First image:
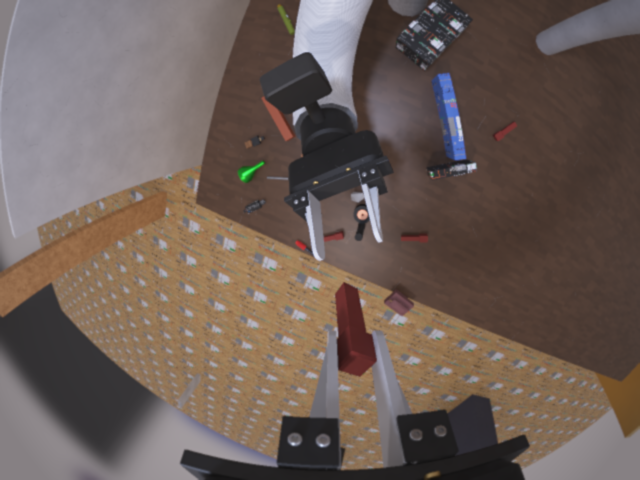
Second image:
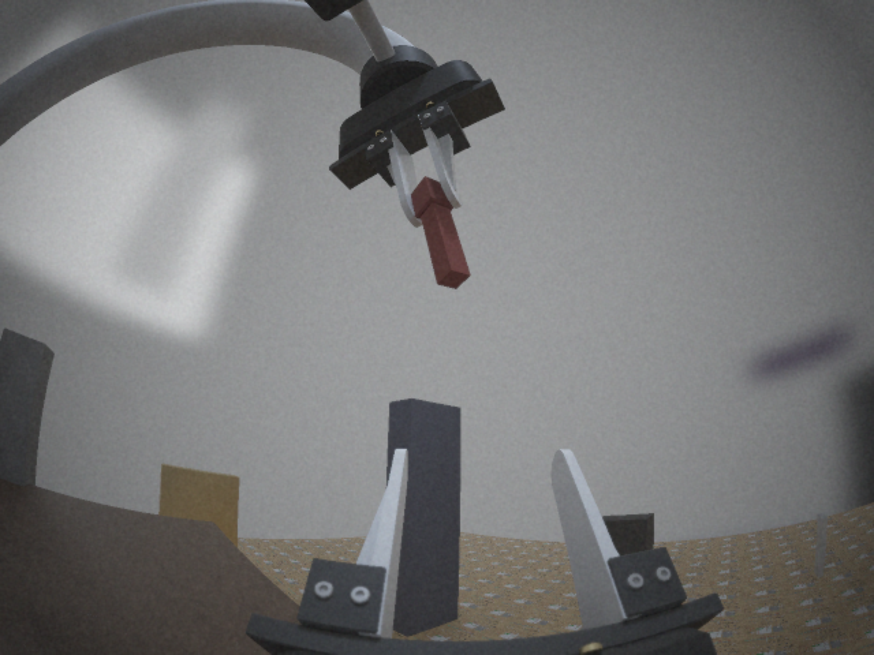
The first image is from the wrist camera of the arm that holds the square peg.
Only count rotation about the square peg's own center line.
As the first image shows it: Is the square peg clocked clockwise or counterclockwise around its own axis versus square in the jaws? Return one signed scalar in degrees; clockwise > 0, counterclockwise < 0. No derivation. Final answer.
28
